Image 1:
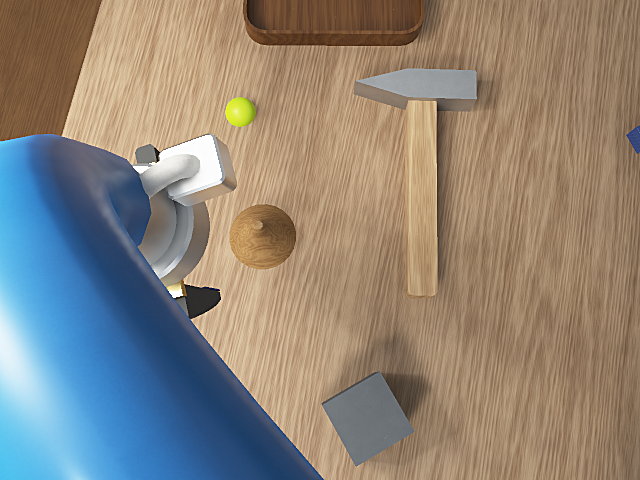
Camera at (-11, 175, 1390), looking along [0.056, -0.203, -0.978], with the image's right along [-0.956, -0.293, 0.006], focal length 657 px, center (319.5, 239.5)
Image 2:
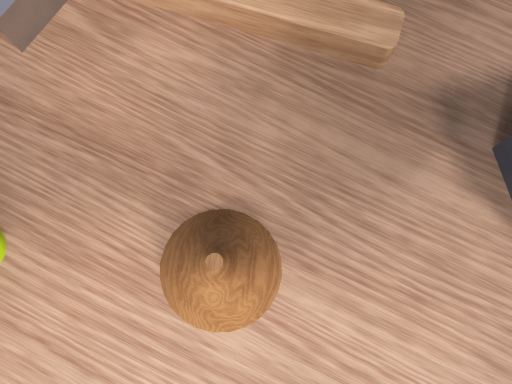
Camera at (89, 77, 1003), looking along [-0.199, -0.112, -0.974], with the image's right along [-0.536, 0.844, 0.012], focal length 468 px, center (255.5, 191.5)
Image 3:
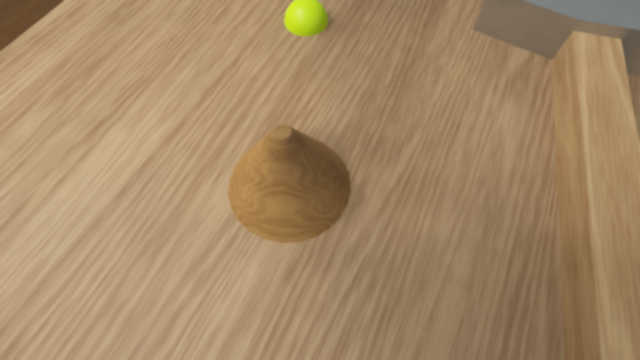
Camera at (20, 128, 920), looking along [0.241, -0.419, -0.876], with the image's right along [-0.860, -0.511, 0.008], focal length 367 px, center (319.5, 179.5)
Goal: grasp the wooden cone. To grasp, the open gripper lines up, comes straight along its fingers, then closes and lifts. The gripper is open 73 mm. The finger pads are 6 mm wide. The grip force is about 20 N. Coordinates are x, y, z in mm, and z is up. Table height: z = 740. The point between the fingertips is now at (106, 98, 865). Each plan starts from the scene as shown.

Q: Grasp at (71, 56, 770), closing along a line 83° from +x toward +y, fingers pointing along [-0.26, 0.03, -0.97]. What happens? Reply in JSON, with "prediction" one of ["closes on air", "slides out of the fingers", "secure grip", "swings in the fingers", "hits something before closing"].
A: {"prediction": "slides out of the fingers"}

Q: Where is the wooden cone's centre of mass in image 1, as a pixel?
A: (261, 233)

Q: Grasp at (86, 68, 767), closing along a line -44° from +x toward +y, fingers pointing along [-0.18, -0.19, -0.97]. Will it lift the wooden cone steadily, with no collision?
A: No.
